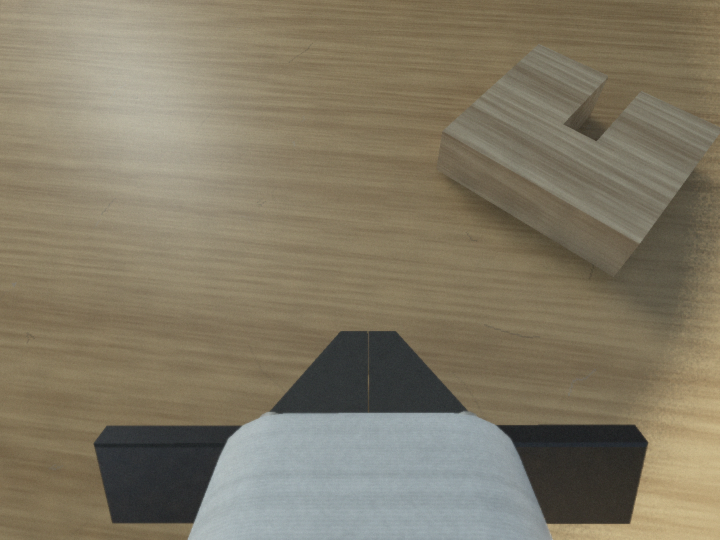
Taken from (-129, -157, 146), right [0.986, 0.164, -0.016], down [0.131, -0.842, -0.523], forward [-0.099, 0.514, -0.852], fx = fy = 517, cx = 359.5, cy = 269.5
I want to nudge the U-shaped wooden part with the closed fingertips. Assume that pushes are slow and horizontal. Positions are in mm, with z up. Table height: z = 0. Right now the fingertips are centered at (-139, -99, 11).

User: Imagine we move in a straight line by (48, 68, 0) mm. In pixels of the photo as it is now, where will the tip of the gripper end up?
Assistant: (539, 180)

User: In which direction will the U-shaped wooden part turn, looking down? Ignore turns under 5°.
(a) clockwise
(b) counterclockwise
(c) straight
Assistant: c

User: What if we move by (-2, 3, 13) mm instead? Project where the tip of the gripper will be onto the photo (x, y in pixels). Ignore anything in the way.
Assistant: (360, 308)
